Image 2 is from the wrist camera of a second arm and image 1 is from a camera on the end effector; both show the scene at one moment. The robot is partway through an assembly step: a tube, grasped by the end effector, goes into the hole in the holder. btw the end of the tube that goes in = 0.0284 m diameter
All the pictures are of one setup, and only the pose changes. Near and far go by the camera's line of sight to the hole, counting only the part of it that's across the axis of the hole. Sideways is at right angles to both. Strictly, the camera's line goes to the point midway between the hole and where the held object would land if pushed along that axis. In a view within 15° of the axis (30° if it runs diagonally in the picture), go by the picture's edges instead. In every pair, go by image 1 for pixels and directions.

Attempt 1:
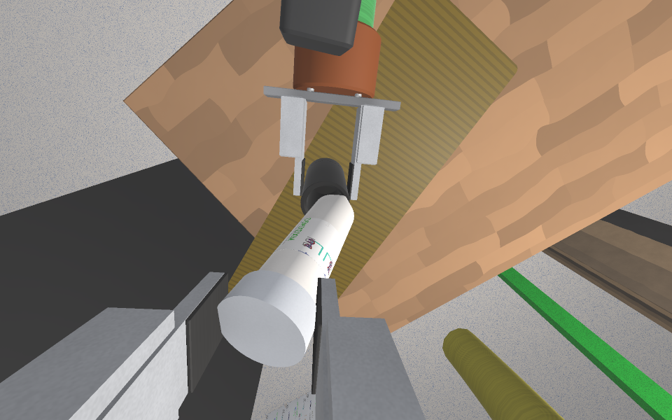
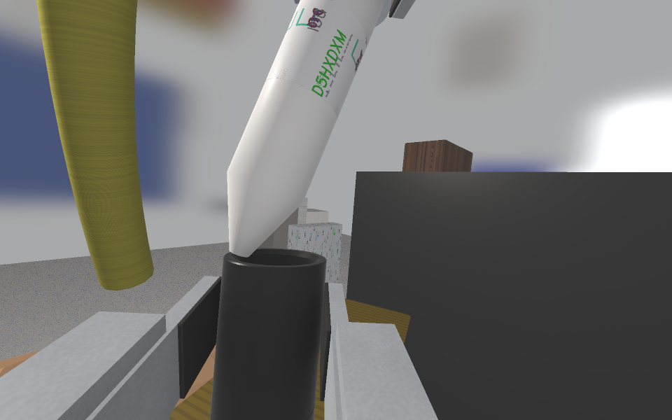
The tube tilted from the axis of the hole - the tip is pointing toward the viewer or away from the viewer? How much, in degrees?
2.4 degrees away
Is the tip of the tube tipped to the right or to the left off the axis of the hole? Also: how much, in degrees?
17.4 degrees right
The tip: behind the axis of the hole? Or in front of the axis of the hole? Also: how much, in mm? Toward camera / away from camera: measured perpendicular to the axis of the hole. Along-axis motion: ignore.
3.6 mm in front
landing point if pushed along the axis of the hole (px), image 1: (342, 198)
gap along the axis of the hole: 1.2 mm

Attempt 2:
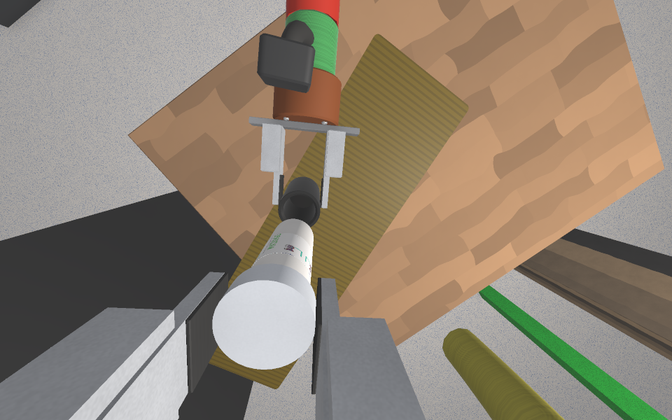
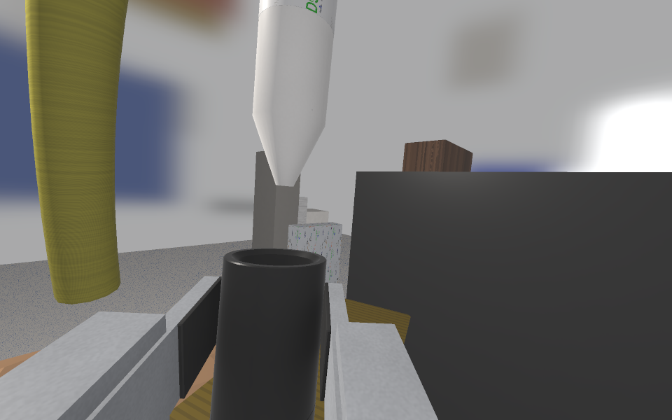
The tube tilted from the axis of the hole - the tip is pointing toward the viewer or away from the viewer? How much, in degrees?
6.7 degrees away
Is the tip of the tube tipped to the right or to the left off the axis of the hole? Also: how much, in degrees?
1.9 degrees right
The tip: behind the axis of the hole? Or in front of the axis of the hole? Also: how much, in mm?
5.0 mm behind
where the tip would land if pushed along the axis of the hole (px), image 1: (299, 216)
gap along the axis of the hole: 28.0 mm

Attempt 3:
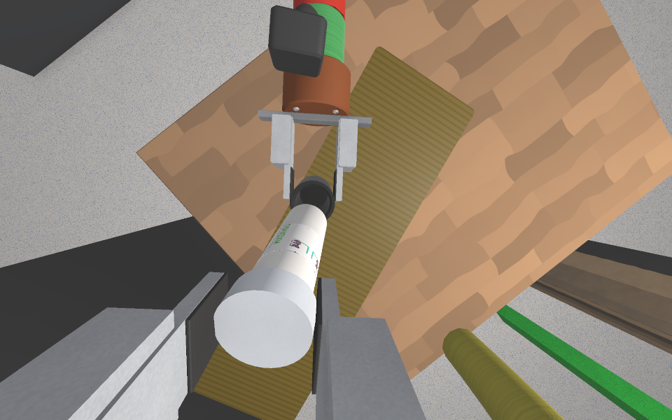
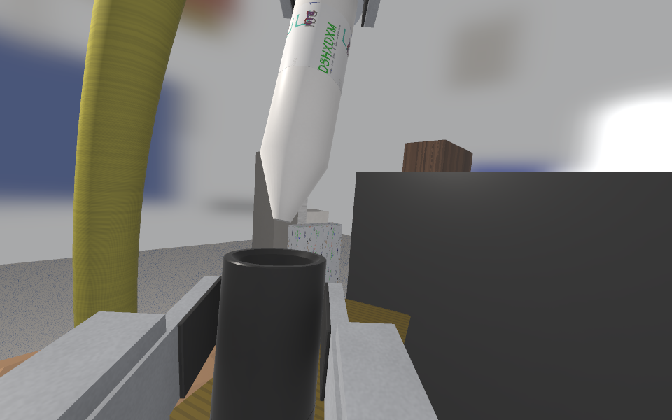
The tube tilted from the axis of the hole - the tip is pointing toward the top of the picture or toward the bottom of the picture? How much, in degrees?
8.1 degrees up
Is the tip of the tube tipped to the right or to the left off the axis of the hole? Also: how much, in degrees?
6.4 degrees right
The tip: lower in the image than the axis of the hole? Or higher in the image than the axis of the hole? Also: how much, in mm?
3.5 mm lower
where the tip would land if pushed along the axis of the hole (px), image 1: (312, 207)
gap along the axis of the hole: 13.7 mm

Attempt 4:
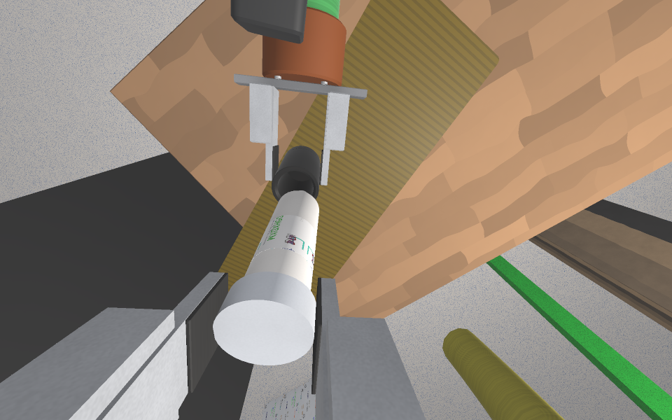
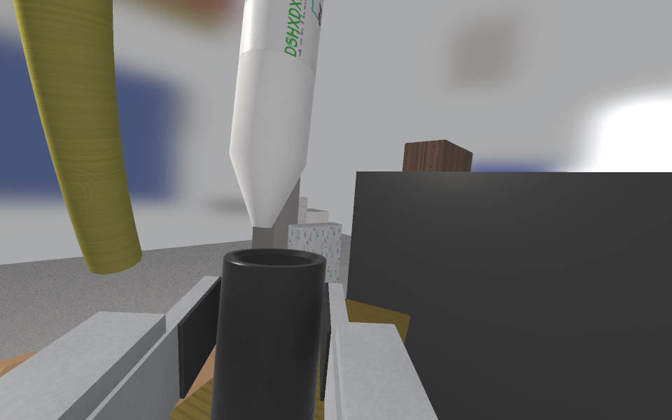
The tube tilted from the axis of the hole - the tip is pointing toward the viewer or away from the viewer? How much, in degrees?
0.8 degrees away
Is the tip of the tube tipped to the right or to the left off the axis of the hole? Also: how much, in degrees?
1.7 degrees right
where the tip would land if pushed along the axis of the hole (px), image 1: (303, 189)
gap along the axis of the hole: 11.0 mm

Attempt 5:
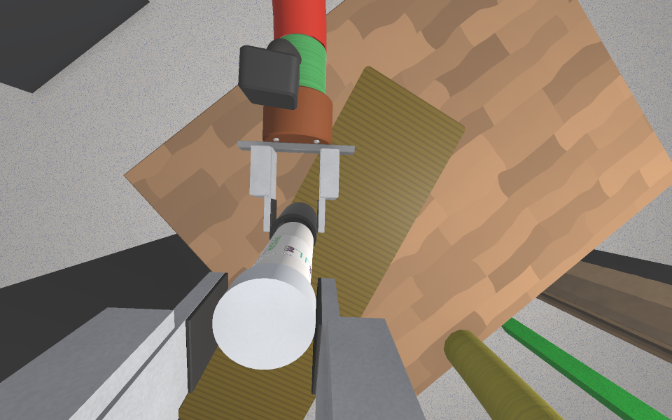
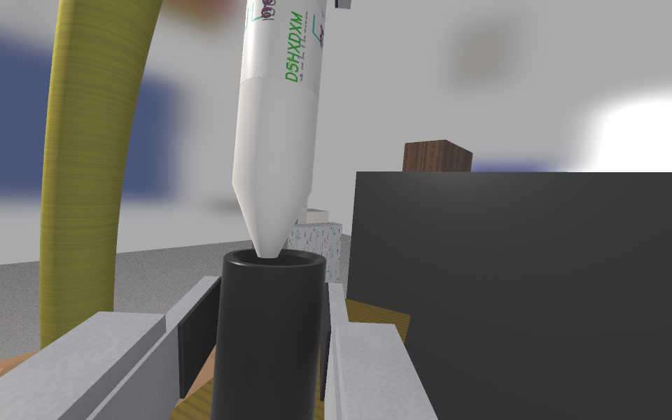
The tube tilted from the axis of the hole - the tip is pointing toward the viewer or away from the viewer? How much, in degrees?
0.0 degrees
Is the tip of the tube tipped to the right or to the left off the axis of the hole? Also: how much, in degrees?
0.0 degrees
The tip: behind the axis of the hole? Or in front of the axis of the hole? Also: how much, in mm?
5.0 mm in front
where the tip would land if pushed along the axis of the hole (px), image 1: (296, 231)
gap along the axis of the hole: 0.4 mm

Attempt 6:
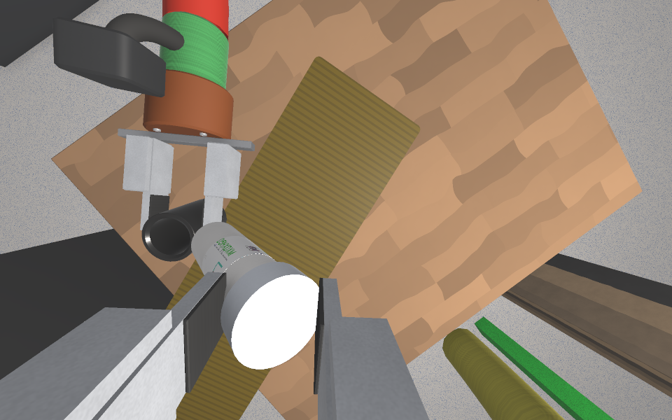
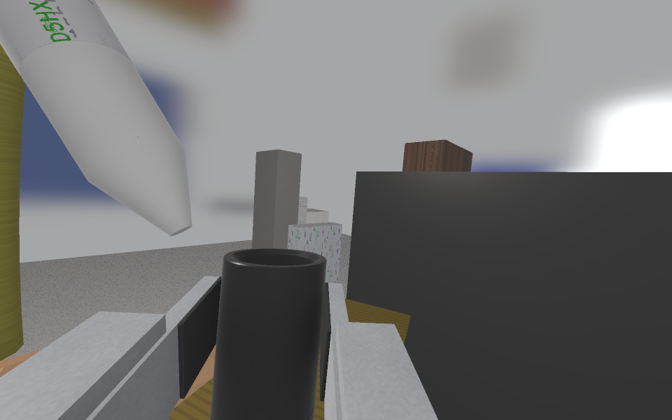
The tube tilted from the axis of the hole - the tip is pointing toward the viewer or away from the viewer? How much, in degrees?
30.1 degrees away
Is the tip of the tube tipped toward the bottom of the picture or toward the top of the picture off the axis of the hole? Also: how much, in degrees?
17.5 degrees up
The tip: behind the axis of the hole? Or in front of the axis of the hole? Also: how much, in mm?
31.1 mm in front
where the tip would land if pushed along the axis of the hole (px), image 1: (212, 229)
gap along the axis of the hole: 8.2 mm
